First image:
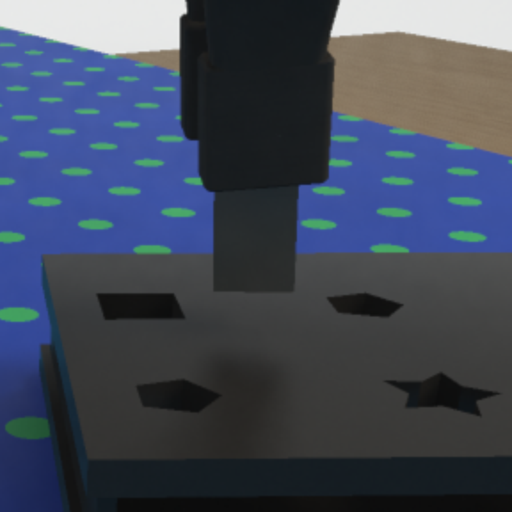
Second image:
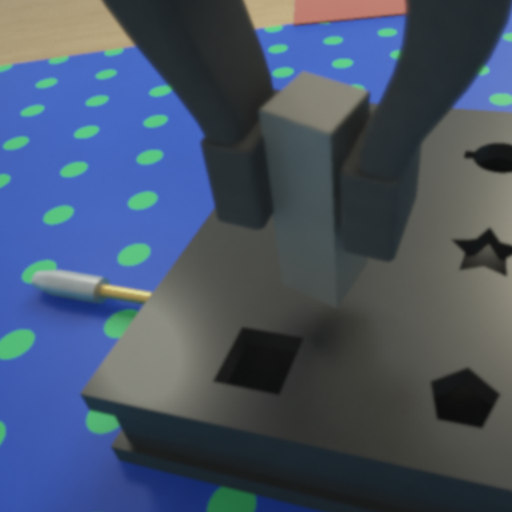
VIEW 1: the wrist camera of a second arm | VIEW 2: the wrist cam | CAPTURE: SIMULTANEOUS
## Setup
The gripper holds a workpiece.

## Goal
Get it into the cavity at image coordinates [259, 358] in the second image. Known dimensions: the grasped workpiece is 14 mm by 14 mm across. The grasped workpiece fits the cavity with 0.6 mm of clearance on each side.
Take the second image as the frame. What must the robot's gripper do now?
Tilt the workpiece's upper end 2.6 degrees to the left and 7.8 degrees away from the viewer, pivoting on its lower end. Twist it 13.1 degrees anticlockwise, as seen from its upper end. Move the workpiece 1.79 cm to the left and 1.17 cm toward the viewer. Then slide it straight in.
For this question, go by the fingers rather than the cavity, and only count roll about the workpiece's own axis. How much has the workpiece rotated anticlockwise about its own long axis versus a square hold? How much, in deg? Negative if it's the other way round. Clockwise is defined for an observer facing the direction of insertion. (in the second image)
-10.8
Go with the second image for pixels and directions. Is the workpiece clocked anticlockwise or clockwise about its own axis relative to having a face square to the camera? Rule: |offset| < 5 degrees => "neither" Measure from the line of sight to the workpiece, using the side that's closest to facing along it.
clockwise
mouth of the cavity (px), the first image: [140, 306]
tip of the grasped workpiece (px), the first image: [254, 276]
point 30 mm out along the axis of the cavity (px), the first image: [149, 146]
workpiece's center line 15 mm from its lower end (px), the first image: [256, 196]
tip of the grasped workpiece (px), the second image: [325, 274]
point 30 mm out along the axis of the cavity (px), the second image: [231, 257]
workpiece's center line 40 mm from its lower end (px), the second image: [317, 136]
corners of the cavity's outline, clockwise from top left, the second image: [242, 326], [304, 337], [279, 395], [212, 381]
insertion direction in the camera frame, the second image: [0.08, 0.80, 0.60]
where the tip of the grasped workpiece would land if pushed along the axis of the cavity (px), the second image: [329, 301]
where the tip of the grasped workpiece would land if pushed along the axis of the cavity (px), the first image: [249, 323]
